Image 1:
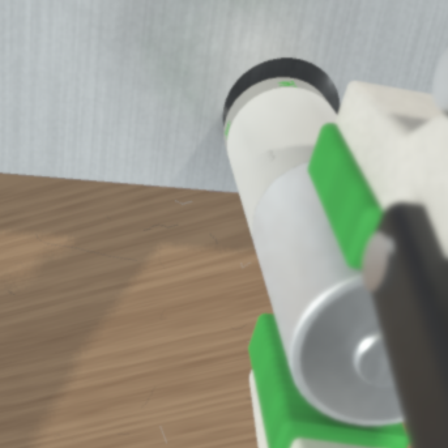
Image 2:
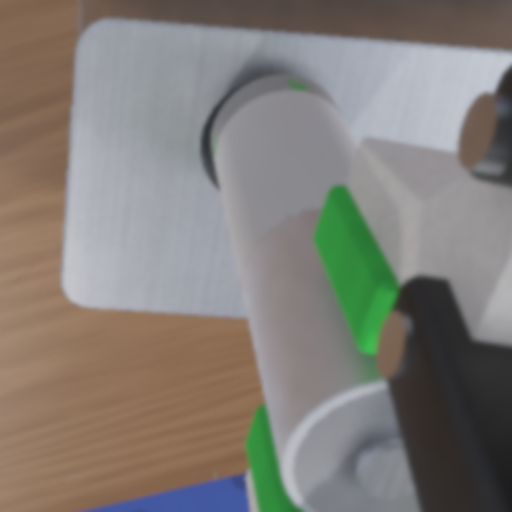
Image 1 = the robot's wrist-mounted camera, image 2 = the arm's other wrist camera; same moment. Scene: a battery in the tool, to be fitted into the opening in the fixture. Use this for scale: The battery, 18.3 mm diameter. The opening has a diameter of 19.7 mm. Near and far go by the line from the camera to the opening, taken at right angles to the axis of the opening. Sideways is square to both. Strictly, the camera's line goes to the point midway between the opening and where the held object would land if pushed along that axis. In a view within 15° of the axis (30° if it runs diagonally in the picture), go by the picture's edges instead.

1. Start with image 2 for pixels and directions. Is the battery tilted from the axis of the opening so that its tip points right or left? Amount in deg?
2° right
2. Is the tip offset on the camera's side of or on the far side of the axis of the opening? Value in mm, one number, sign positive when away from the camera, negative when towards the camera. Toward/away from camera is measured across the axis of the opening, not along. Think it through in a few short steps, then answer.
Image 2: tip at (276, 135), opening at (268, 144)
Image 1: tip at (278, 130), opening at (281, 114)
Let g be the gap along the axis, d the offset away from image 2's camera, and s the offset to the right in image 2
s ≈ 1.5 mm
In image 2 it looks -0.6 mm out along the axis: 0.4 g + 0.92 d - 0.01 s = -0.6
In image 1 it looks 2.3 mm out along the axis: 0.41 g - 0.91 d + 0.04 s = 2.3
Solving: g = 2.1 mm, d = -1.5 mm
Answer: -1.5
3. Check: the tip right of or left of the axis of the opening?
right
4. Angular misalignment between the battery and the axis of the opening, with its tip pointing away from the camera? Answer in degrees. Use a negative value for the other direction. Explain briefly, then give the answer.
If it were straight, the battery would be seen about 23° from end-on
It's seen about 27° from end-on
Its rear end leans 27 - 23 = 4° away from the camera, so its tip points towards the camera
Answer: -4
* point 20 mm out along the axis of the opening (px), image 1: (301, 165)
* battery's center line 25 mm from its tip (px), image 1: (306, 189)
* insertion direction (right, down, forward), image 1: [0.02, -0.51, 0.86]
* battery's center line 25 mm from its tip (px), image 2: (307, 225)
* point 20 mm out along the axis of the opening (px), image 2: (293, 202)
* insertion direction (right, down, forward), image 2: [-0.01, -0.52, 0.85]
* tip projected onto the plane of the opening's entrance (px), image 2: (273, 130)
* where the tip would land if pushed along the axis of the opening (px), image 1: (276, 125)
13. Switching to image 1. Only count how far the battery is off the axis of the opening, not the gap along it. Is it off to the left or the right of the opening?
left
